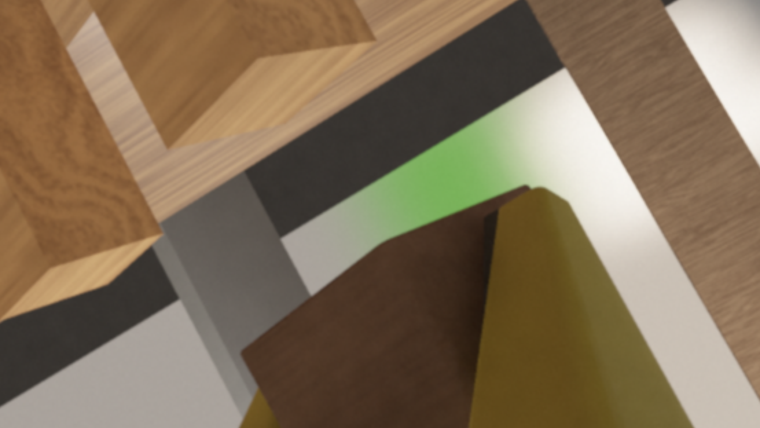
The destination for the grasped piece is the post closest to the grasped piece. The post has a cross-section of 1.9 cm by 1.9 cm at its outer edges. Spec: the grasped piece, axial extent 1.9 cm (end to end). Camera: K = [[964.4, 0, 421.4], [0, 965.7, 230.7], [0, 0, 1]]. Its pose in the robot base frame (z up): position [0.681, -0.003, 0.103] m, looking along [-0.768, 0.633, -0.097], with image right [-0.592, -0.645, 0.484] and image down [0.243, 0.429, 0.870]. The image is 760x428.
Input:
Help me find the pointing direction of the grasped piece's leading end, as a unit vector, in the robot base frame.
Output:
[0.00, 0.04, -1.00]

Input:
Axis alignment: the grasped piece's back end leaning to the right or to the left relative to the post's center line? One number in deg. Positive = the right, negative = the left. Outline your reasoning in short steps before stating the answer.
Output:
Leading end at [385, 266]
10 mm back along its center line: [431, 343]
If it were straight, that would be at [429, 345]
The difference has a component of 2.8 px to the right
At about 9.03 px/mm, that's 2.8 / 9.03 = 0.3 mm
Its back end leans asin(0.3 / 10) = 2° that way, so its leading end points to the left
Answer: +2

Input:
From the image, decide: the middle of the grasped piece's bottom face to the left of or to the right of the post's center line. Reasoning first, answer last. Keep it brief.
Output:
Leading end at [385, 266], post at [273, 94]
Gap along the axis ≈ 23.3 mm
Pushed straight on, it lands at [287, 88]
Its miss has a component of 15.7 px to the right
Scale that way ≈ 8.77 px/mm
Offset = 15.7 / 8.77 = 1.8 mm
Answer: right

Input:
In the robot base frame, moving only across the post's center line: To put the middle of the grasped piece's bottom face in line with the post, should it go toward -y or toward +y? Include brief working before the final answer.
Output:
Move to the right ≈ -1.8 mm, along [-0.68, -0.73, 0.00]
Move away from the viewer ≈ -0.3 mm, along [-0.73, 0.68, 0.00]
y: -1.8 × -0.73 + -0.3 × 0.68 = 1.1 mm
Answer: +y

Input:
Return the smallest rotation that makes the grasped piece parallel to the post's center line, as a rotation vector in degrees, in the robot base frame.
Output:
[-3, 0, 0]

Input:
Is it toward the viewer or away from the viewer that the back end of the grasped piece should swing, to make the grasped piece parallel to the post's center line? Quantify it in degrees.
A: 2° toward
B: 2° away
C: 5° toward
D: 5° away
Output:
B

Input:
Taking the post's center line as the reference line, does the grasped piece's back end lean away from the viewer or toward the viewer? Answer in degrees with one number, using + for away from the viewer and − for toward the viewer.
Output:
-2
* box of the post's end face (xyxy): [167, 40, 377, 150]
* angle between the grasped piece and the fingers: 41°
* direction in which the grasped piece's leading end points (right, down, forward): [-0.51, -0.85, 0.13]
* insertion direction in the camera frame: [-0.48, -0.87, 0.10]
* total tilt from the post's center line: 3°
